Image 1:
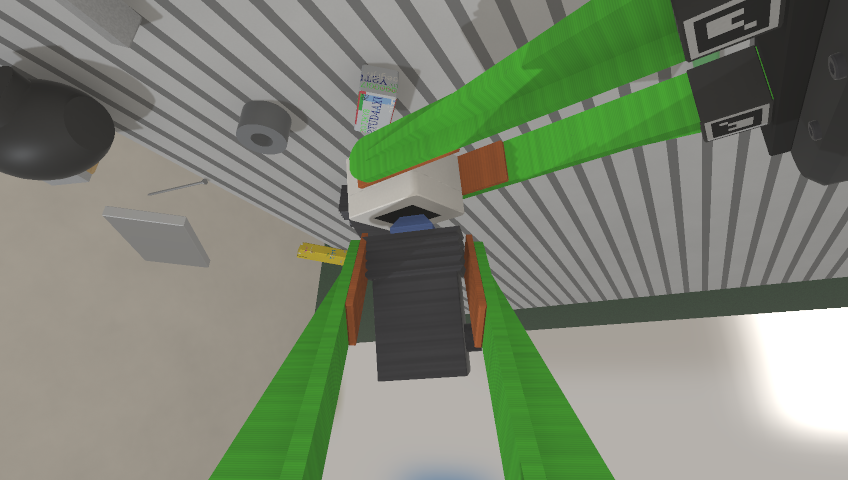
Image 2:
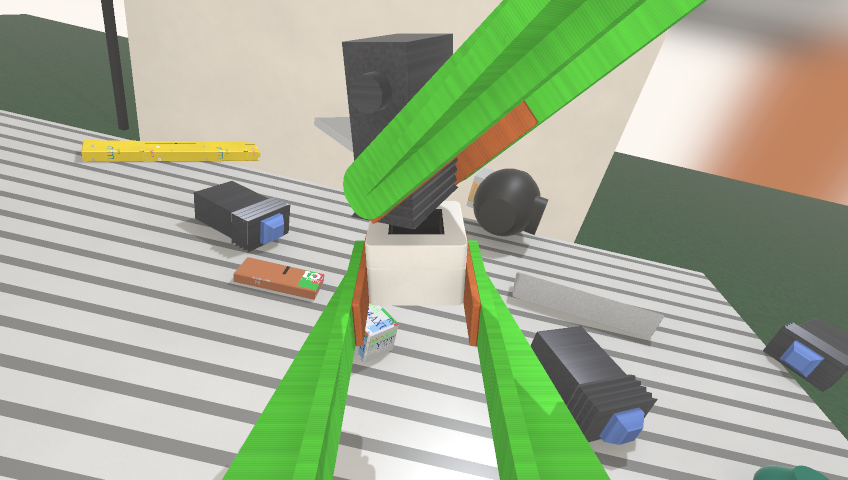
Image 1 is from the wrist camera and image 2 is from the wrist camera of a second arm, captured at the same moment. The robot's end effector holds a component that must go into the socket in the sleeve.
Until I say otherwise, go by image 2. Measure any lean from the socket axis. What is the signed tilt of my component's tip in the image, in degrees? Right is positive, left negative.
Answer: 2°

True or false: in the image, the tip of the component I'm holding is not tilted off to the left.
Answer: True

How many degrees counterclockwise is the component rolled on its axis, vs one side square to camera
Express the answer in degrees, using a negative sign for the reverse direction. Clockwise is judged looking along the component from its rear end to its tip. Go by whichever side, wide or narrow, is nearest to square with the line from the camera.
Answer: -28

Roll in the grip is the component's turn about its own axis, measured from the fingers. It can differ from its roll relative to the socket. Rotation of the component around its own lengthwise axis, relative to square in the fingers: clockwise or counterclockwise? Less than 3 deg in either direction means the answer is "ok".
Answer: counterclockwise

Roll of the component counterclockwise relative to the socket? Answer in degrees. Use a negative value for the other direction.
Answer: -26

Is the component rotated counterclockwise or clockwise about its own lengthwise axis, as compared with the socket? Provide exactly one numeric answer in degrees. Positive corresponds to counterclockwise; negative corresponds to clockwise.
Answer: -26

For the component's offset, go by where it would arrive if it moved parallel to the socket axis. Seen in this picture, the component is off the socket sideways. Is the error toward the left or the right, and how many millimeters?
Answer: Toward the left, 2.4 mm

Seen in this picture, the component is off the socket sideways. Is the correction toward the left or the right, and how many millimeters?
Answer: Toward the right, 2.4 mm

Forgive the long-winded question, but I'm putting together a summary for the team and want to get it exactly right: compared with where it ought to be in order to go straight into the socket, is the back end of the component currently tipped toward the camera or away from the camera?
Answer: Away

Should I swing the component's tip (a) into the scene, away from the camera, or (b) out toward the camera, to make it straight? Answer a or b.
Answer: a
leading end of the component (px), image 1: (413, 218)
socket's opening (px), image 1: (407, 216)
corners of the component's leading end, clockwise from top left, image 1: (399, 217), (423, 214), (427, 220), (404, 222)
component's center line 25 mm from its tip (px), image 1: (419, 284)
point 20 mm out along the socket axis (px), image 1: (412, 269)
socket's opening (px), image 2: (416, 221)
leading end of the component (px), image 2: (409, 221)
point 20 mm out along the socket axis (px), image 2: (416, 165)
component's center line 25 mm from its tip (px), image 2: (405, 149)
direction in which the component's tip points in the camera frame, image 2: [0.03, 0.88, 0.47]
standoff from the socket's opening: 0.5 mm
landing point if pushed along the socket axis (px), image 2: (409, 222)
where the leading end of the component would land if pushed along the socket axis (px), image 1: (413, 217)
